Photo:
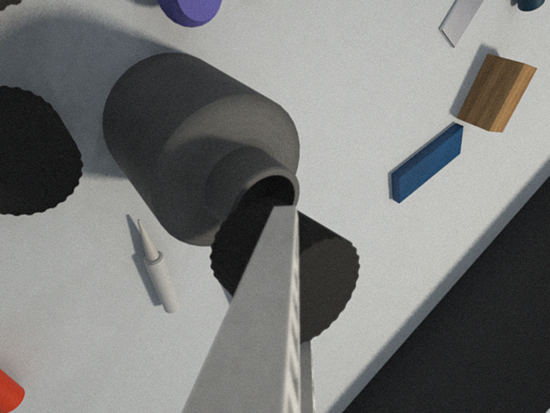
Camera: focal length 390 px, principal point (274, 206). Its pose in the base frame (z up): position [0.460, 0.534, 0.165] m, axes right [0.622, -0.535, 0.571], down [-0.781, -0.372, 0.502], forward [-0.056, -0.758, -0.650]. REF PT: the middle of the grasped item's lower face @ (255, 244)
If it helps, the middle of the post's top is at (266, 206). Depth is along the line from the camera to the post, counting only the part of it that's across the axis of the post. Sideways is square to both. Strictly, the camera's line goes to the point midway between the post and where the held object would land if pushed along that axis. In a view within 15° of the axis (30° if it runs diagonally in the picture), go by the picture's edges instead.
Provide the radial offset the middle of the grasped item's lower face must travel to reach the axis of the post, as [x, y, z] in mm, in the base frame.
[12.5, 4.5, 0.0]

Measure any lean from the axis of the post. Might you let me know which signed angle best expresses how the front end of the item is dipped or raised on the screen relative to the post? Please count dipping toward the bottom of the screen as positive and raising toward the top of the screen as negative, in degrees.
+6.1°

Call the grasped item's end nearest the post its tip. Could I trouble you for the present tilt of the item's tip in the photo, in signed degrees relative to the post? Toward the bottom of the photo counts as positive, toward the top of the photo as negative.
+6.1°

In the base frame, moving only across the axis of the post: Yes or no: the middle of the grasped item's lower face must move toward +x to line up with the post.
Yes

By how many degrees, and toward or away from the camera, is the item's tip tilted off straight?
6.2 degrees, away from the camera.

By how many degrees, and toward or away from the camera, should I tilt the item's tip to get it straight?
6.2 degrees, toward the camera.

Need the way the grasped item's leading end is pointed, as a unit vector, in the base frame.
[-0.12, -0.09, -0.99]

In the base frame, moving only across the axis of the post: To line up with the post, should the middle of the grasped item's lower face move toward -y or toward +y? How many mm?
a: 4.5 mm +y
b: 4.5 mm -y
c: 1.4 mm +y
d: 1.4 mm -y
a

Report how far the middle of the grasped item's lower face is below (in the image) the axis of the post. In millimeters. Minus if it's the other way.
+11.7

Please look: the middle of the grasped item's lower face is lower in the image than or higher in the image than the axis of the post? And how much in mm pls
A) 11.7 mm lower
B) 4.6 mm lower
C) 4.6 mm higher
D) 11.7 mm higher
A

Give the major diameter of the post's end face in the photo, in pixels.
83 px

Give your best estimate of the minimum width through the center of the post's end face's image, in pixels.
55 px

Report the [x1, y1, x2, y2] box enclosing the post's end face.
[230, 169, 299, 241]

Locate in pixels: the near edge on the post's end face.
(246, 184)

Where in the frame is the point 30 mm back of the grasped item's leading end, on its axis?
(313, 290)

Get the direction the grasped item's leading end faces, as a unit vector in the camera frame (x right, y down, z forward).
[-0.59, -0.37, 0.72]

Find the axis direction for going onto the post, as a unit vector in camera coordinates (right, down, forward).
[-0.57, -0.50, 0.65]

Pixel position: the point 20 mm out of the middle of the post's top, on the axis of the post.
(303, 240)

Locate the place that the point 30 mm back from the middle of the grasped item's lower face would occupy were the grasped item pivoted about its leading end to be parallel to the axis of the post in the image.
(310, 302)

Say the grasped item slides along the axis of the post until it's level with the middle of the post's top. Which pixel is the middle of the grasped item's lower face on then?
(251, 239)

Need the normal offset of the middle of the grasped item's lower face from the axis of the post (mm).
13.3 mm
